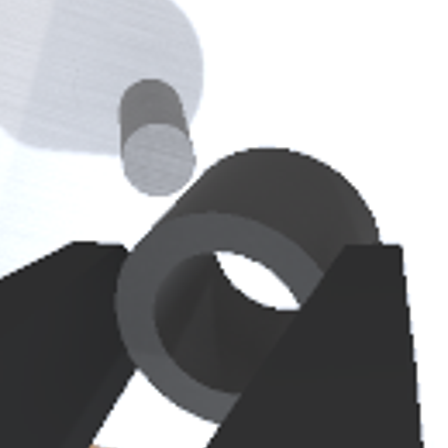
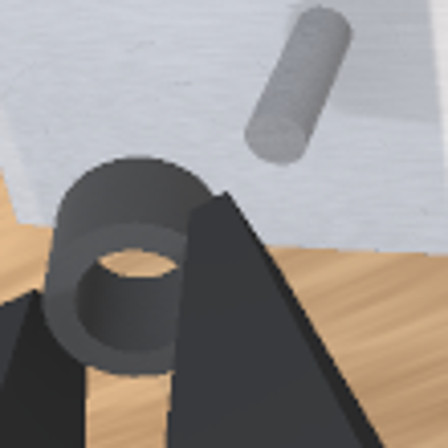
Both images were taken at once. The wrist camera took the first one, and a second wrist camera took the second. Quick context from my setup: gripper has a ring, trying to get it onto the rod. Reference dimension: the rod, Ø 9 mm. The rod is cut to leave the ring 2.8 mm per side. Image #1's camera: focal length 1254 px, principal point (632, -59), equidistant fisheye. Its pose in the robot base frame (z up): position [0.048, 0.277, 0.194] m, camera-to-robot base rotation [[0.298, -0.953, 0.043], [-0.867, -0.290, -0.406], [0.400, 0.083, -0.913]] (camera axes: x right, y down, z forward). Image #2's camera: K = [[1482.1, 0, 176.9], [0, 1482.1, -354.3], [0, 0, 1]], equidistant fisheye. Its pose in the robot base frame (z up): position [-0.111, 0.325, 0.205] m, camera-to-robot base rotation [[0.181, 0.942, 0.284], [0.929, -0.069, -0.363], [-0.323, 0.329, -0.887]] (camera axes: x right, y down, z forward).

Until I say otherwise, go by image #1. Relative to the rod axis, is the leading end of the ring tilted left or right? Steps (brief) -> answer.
Leading end at (280, 246)
10 mm back along its center line: (254, 285)
If it were straight, that would be at (294, 278)
The difference has a component of 40.5 px left
At about 10.14 px/mm, that's 40.5 / 10.14 = 4.0 mm
Its tail end leans asin(4.0 / 10) = 24° that way, so its leading end points right
So: right
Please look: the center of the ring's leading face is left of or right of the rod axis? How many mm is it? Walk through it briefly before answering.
Leading end at (280, 246), rod at (158, 160)
Gap along the axis ≈ 21.9 mm
Pushed straight on, it lands at (255, 189)
Its miss has a component of 83.8 px right
Scale that way ≈ 8.2 px/mm
Offset = 83.8 / 8.2 = 10.2 mm
So: right, 10.2 mm
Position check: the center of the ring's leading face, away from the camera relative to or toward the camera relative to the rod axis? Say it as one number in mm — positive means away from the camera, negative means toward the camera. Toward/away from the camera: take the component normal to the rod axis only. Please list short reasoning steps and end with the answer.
Image #1: leading end at (280, 246), rod at (158, 160)
Image #2: leading end at (139, 230), rod at (275, 139)
Let g be the gap along the axis, d the offset away from image #1's camera, and s the offset to the right in image #1
s ≈ 10.2 mm
In image #1 it looks 10.8 mm out along the axis: 0.25 g + 0.96 d - 0.13 s = 10.8
In image #2 it looks 18.4 mm out along the axis: 0.66 g - 0.39 d + 0.64 s = 18.4
Solving: g = 22.1 mm, d = 6.9 mm
So: 6.9
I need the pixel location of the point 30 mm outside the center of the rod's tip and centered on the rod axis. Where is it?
(172, 238)
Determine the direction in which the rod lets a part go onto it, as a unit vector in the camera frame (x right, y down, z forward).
[-0.40, -0.08, 0.91]
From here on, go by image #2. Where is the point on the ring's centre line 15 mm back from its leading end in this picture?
(136, 287)
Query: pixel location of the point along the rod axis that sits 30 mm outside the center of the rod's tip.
(209, 282)
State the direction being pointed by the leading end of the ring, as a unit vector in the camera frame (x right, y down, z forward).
[0.01, -0.10, 1.00]
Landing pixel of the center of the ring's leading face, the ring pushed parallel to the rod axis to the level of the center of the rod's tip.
(192, 133)
